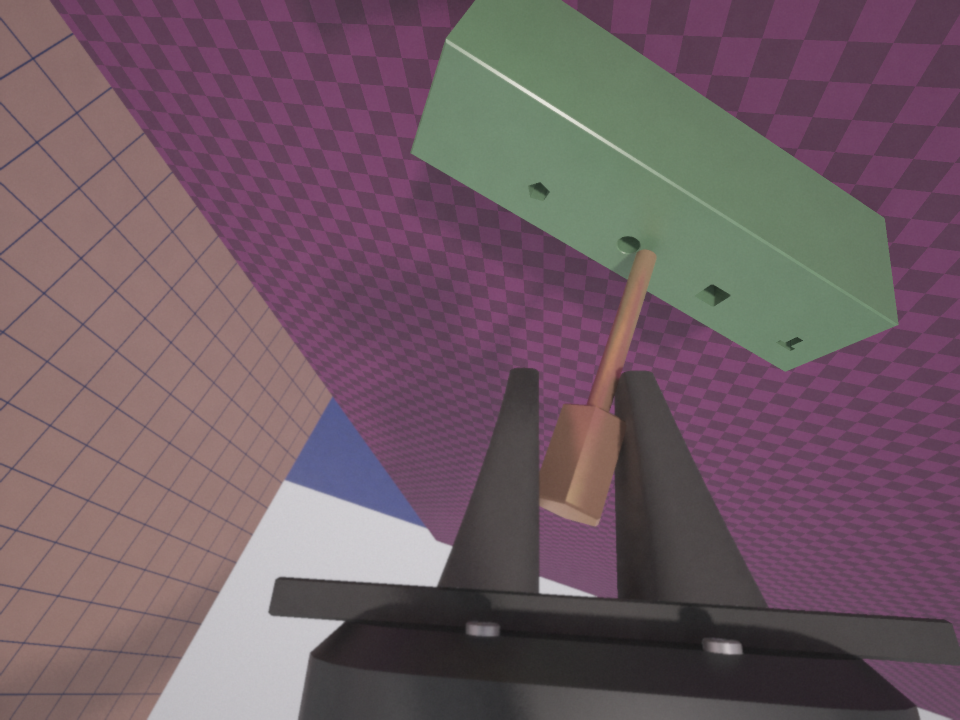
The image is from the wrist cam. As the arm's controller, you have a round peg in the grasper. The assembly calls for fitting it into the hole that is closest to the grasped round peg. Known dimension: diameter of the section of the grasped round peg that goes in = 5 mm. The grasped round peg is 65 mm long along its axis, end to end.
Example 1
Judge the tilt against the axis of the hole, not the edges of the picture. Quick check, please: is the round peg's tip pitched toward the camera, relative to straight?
Yes

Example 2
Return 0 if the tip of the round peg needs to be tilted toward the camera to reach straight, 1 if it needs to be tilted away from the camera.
1

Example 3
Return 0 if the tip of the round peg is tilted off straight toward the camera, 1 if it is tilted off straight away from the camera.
0

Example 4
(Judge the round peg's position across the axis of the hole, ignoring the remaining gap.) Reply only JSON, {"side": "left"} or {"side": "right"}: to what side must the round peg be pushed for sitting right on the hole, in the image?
{"side": "left"}

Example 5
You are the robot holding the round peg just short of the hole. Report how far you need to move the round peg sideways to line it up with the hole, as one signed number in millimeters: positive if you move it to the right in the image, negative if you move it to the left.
-4.8 mm

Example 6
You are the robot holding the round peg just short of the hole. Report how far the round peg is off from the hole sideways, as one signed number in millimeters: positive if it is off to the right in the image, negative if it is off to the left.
+4.8 mm

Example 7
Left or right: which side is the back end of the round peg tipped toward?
Left

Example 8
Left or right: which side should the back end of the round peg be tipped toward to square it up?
Right
